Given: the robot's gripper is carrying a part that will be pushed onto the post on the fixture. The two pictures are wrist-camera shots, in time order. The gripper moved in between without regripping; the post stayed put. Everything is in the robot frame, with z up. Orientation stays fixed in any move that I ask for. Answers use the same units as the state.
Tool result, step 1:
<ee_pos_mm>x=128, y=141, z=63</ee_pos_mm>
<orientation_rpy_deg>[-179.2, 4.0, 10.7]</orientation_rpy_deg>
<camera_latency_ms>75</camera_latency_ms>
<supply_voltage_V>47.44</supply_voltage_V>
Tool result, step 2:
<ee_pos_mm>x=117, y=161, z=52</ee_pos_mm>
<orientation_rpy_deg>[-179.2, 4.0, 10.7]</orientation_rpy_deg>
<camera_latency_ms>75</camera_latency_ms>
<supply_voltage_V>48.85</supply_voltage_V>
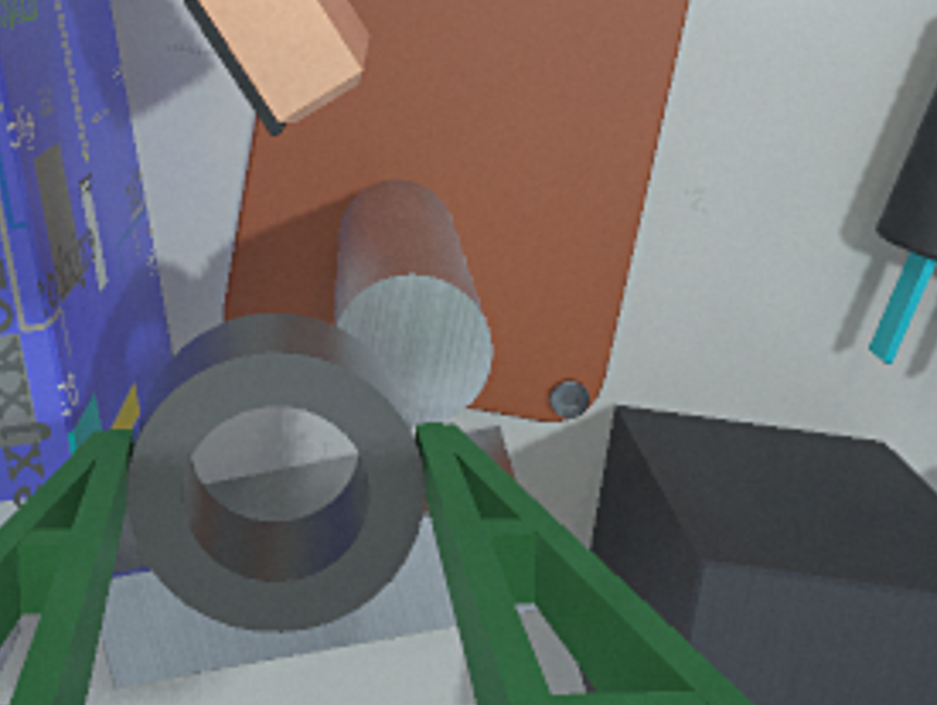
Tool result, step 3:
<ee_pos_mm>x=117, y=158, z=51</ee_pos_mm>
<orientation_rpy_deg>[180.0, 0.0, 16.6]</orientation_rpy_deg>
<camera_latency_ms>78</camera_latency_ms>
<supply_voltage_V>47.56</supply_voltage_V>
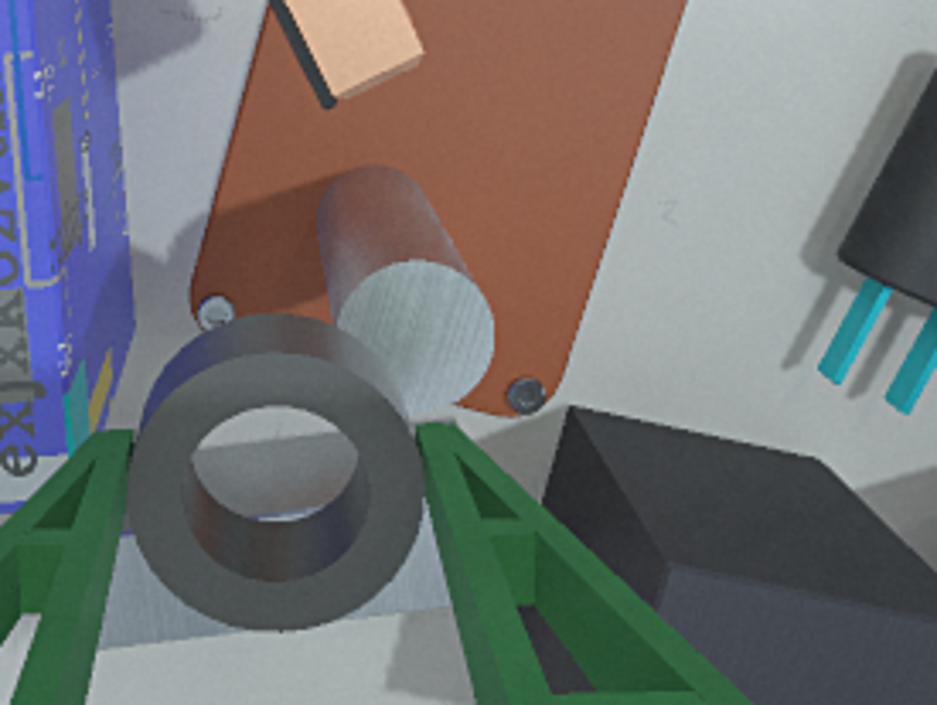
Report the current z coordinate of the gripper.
51

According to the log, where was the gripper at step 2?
x=117, y=161, z=52

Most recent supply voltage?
47.56 V
